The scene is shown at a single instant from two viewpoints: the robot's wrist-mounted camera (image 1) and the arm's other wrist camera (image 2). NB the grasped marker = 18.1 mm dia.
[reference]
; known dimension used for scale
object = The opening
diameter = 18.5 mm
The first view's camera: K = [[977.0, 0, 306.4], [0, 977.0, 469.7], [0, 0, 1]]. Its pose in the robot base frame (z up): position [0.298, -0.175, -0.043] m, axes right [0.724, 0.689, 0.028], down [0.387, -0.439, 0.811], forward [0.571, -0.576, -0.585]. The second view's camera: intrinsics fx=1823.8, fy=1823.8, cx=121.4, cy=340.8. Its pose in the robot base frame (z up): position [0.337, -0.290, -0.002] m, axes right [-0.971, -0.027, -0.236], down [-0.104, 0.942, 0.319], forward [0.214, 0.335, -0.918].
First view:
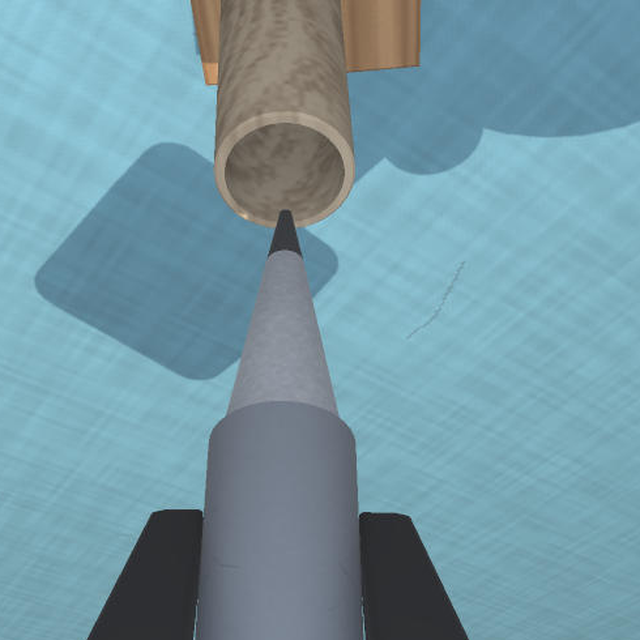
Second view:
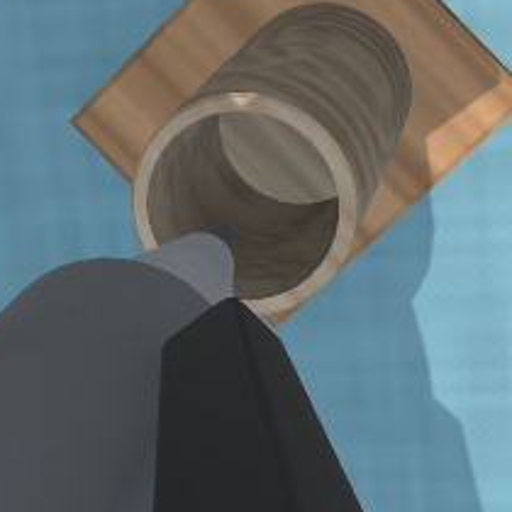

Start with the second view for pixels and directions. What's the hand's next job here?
It's lined up and straight, so slide it straight in.
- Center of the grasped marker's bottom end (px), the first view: (285, 214)
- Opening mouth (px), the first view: (284, 175)
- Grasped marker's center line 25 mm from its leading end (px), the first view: (283, 338)
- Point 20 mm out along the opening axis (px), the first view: (286, 264)
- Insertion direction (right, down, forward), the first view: [-0.03, -0.81, 0.58]
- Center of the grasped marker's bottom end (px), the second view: (223, 232)
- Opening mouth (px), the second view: (241, 207)
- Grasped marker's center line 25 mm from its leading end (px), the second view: (168, 311)
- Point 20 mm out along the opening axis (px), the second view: (200, 266)
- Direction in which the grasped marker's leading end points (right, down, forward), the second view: [0.22, -0.30, 0.93]
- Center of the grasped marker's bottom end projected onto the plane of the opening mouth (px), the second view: (241, 207)
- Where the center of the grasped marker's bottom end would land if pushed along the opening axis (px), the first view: (284, 175)
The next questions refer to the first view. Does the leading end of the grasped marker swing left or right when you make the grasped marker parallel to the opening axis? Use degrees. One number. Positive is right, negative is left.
-1
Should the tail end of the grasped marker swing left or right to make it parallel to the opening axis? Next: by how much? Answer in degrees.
1 degree right
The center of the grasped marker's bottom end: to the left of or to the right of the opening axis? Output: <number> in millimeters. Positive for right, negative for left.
0.0
